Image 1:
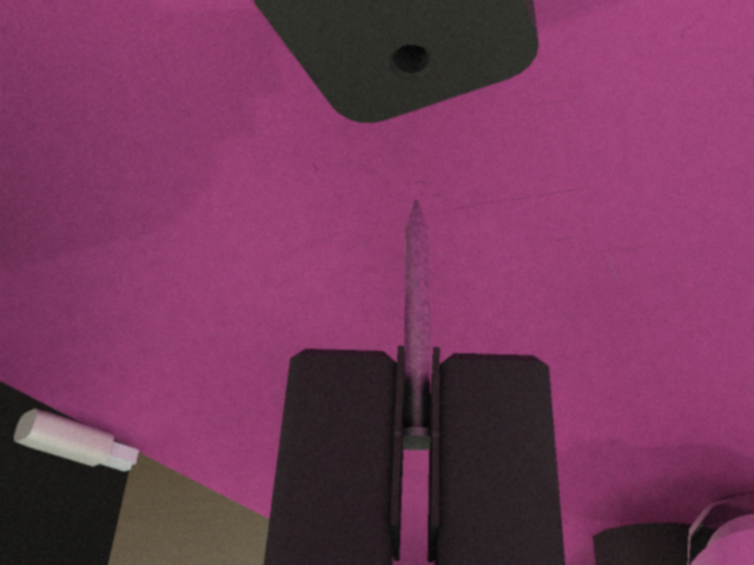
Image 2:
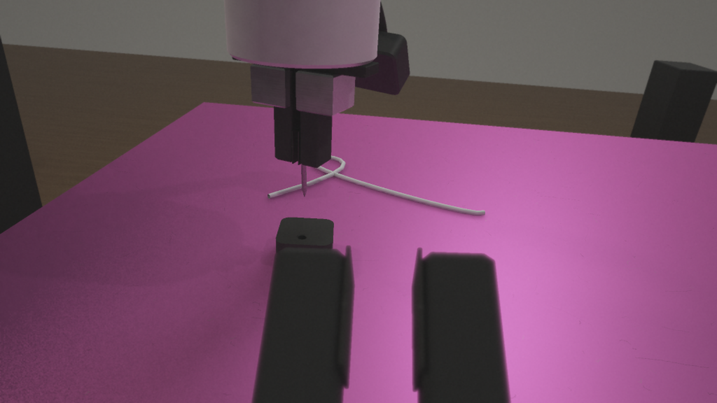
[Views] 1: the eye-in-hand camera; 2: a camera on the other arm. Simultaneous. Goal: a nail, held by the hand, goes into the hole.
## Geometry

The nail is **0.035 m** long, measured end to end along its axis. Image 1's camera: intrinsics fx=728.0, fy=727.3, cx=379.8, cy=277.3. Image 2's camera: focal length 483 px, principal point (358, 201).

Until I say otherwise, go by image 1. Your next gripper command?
Swing the nail's back end 6° nearer to the camera, pivoting on its tip. Shift the nail 0.12 cm to the left. Then guide it straight in.
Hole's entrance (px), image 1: (411, 62)
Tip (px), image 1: (416, 200)
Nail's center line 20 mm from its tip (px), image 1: (416, 327)
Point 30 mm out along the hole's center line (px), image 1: (408, 202)
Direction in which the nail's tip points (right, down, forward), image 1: [0.02, -0.89, 0.45]
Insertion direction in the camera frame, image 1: [0.04, -0.84, 0.54]
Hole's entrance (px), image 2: (302, 236)
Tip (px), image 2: (304, 196)
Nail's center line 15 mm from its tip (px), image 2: (303, 176)
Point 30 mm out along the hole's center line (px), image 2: (302, 196)
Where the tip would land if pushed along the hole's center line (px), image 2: (304, 236)
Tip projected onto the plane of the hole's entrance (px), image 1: (418, 59)
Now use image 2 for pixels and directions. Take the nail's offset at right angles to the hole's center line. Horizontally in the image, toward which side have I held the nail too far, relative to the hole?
The right.
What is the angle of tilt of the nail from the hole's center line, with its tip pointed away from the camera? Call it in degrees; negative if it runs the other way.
5
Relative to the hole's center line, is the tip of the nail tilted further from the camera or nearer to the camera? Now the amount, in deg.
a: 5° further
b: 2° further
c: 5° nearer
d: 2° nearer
a
